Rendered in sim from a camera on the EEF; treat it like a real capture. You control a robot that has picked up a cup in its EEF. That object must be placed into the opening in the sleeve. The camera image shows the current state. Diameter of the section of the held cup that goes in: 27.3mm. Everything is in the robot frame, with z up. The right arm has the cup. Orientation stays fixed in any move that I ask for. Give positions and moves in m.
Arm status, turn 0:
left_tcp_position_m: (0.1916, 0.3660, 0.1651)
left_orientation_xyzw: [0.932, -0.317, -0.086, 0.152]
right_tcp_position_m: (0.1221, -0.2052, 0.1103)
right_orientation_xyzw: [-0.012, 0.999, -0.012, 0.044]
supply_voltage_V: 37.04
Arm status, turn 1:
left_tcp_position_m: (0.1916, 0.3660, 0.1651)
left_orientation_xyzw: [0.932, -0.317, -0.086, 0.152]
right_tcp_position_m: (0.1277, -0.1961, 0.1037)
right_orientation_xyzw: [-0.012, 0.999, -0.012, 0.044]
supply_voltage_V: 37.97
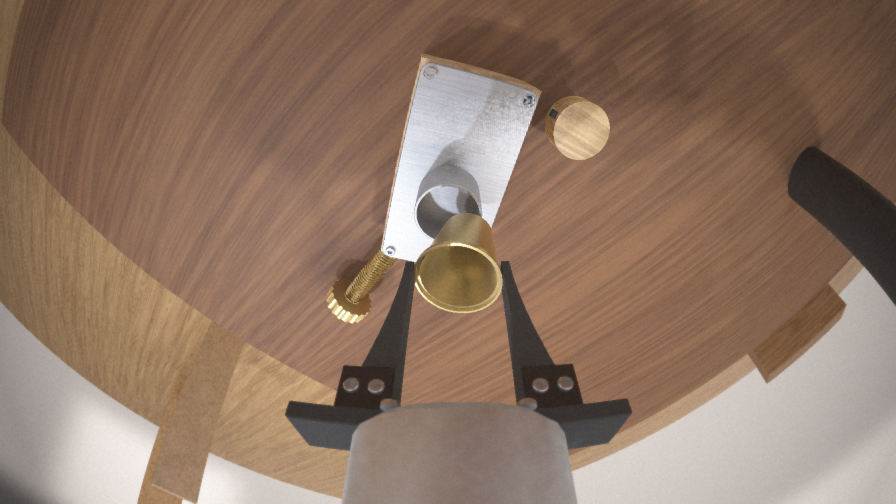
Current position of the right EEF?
(0.1277, -0.1961, 0.1037)
